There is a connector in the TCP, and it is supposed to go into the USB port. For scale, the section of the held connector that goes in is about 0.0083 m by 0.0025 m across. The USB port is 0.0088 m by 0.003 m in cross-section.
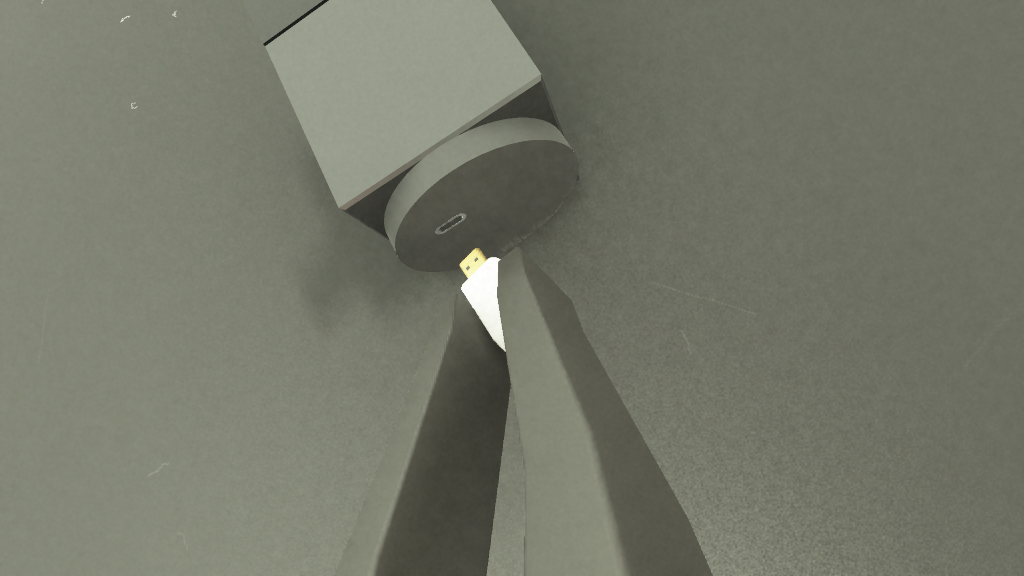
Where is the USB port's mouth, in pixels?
[450, 223]
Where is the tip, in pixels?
[469, 256]
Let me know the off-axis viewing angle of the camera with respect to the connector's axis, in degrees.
58
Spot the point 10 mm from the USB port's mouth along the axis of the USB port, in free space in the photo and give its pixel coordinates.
[464, 250]
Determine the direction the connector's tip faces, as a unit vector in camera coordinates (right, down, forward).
[-0.51, -0.73, 0.45]
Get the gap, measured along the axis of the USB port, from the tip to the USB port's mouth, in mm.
12.1
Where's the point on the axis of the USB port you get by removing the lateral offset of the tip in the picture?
[467, 255]
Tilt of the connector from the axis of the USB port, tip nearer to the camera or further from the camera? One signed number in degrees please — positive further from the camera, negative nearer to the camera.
8
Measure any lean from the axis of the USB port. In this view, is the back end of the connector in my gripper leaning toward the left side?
No
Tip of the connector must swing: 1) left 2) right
2
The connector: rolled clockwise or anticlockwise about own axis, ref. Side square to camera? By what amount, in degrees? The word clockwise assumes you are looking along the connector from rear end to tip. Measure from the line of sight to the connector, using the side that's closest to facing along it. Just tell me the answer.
22° anticlockwise
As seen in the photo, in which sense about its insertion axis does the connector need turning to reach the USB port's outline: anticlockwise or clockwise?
clockwise
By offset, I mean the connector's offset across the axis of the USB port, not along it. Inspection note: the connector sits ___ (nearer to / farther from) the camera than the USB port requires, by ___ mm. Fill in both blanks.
Farther from, 1.2 mm
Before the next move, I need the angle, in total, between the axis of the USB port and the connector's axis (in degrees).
9
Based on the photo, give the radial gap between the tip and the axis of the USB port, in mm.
1.2
